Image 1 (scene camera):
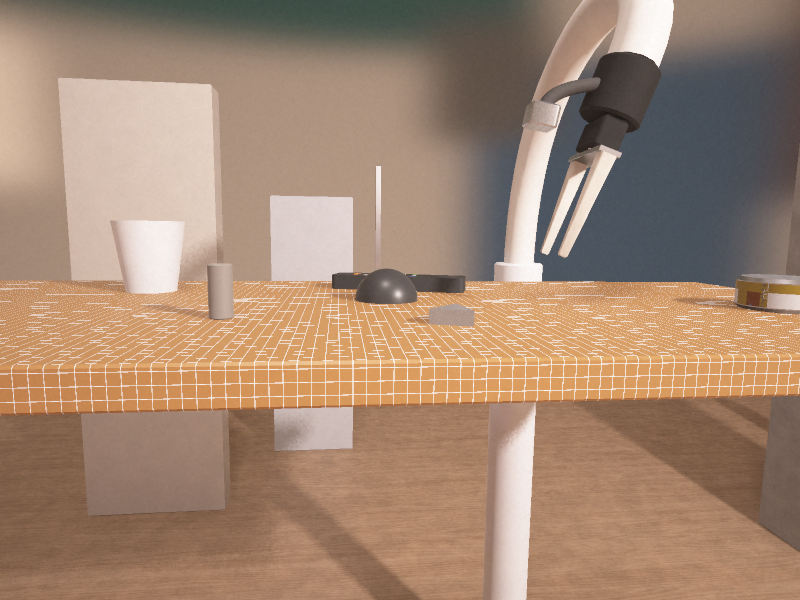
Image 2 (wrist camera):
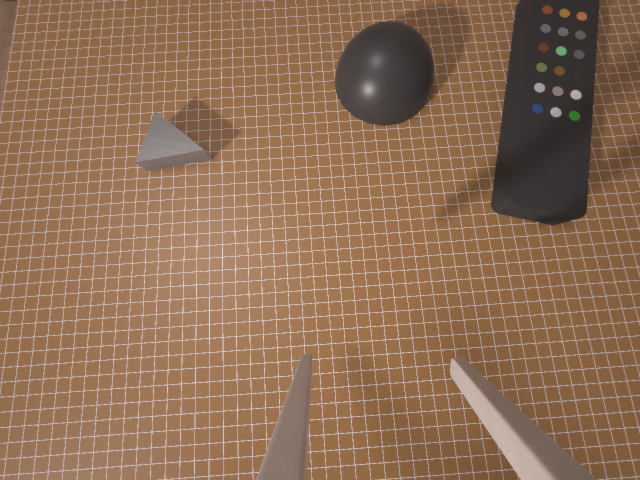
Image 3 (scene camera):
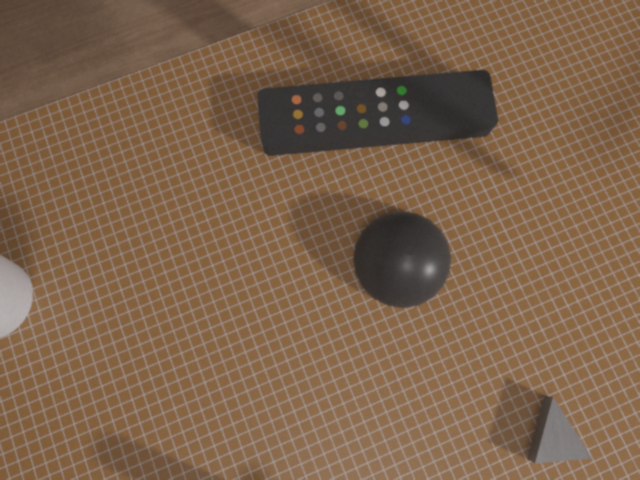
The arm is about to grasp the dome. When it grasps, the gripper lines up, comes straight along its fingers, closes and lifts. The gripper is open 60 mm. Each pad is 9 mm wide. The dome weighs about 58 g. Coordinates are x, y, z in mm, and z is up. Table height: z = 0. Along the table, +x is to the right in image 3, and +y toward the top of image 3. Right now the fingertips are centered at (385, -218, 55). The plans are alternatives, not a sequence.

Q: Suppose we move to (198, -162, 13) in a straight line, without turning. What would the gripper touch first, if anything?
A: The remote

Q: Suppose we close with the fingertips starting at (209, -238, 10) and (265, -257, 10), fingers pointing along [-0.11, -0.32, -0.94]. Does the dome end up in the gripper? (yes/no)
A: no

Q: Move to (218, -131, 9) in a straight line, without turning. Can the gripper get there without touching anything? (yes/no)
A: no
